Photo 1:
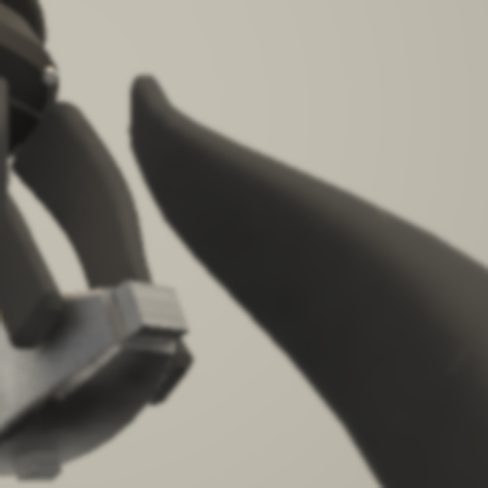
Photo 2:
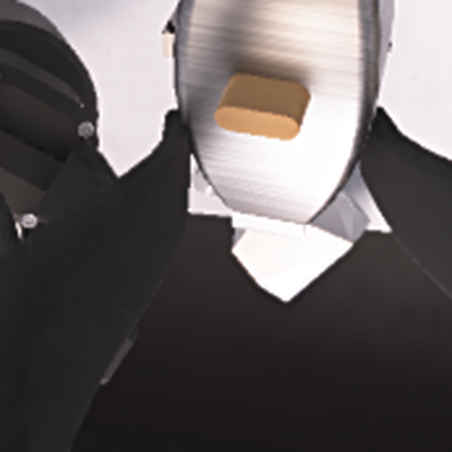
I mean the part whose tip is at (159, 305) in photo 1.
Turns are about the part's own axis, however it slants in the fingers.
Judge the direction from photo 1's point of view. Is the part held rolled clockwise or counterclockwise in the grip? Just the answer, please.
counterclockwise

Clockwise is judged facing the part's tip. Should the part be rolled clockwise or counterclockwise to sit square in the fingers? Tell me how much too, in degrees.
clockwise, 16°
